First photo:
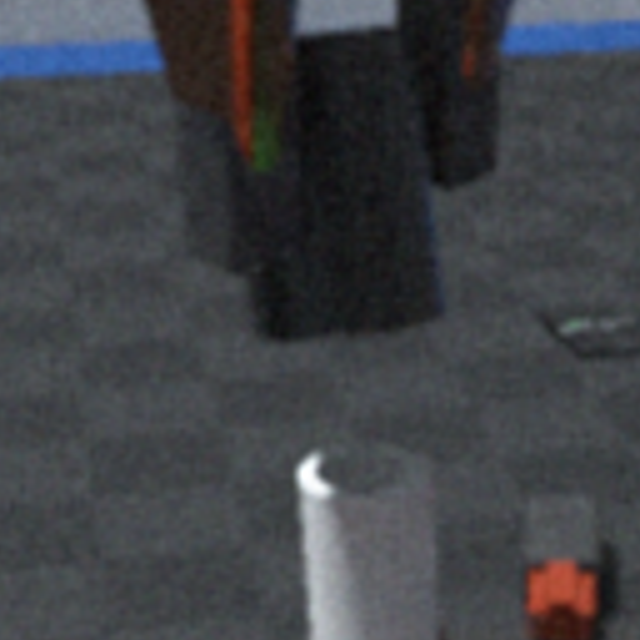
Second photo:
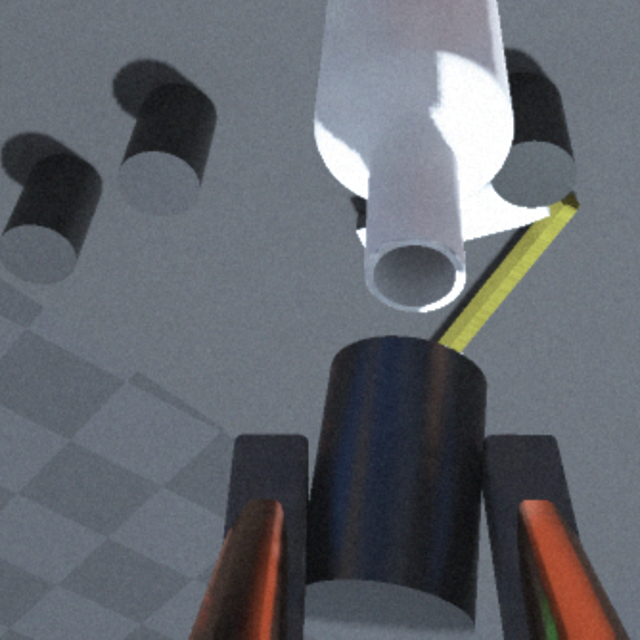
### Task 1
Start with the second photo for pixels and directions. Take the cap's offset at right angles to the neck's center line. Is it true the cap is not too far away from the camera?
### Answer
No
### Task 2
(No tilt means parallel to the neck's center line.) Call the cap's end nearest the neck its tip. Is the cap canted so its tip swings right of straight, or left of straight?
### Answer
Right
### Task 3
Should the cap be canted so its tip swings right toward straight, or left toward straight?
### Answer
Left
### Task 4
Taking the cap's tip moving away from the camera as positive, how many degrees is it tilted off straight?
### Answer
-13°
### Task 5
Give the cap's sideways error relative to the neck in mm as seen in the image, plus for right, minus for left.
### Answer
-0.8 mm
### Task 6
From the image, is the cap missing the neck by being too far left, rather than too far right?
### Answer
Yes
